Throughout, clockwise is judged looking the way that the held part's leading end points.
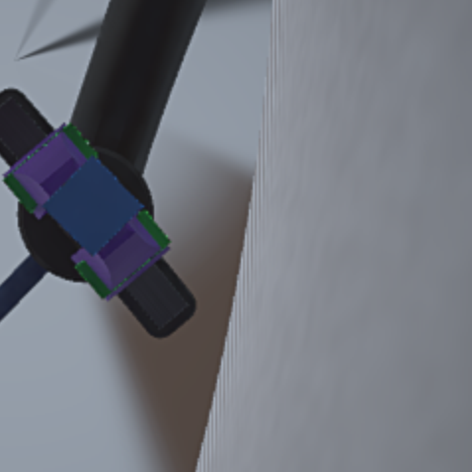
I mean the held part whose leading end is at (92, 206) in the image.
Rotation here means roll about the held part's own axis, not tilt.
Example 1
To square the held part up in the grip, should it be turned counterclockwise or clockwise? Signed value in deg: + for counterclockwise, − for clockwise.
5
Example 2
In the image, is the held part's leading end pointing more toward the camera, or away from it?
Toward
